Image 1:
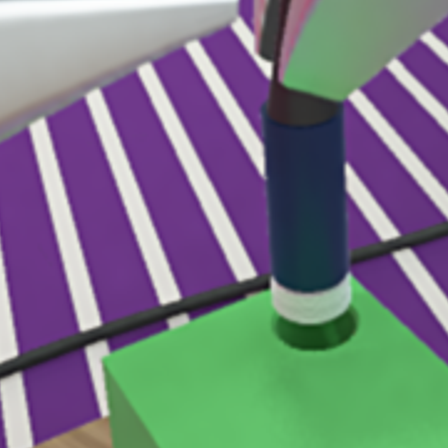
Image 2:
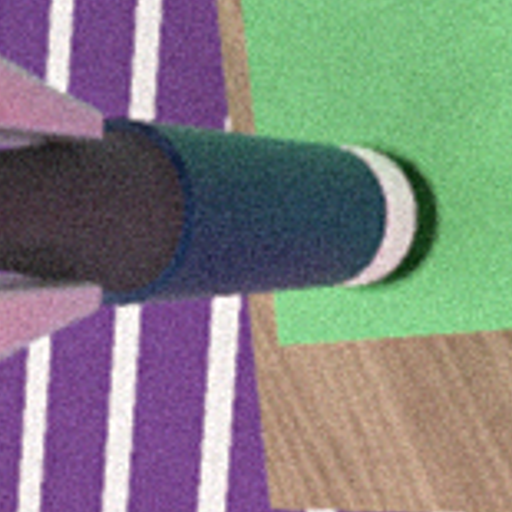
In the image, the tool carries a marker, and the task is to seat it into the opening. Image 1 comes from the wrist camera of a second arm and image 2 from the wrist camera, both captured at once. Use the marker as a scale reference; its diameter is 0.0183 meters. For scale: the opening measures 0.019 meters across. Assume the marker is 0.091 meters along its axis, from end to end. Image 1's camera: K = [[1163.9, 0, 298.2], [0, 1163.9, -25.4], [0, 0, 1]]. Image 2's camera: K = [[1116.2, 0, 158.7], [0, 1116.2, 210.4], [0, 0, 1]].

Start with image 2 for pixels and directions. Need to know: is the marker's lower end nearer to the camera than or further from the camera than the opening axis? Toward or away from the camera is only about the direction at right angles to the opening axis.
Nearer
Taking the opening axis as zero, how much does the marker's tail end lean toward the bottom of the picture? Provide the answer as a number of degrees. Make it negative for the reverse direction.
0
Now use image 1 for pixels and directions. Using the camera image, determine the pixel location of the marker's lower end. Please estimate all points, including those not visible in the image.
(311, 301)
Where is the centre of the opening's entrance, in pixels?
(315, 321)
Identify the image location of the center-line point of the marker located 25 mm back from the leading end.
(307, 209)
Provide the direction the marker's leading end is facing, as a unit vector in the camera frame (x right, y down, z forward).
[0.04, 0.93, 0.37]
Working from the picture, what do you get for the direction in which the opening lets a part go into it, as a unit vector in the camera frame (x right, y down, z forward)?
[0.04, 0.93, 0.37]
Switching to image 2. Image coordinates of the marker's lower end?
(353, 216)
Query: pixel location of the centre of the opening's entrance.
(368, 218)
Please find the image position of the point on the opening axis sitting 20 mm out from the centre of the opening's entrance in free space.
(298, 217)
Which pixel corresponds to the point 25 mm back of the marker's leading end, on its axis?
(256, 214)
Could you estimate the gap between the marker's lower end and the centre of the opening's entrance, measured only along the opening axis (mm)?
6.3
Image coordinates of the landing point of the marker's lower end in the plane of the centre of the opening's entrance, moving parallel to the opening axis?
(374, 216)
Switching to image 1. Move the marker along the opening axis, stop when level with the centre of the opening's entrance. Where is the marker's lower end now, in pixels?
(312, 323)
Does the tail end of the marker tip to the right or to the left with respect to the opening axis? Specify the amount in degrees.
0°
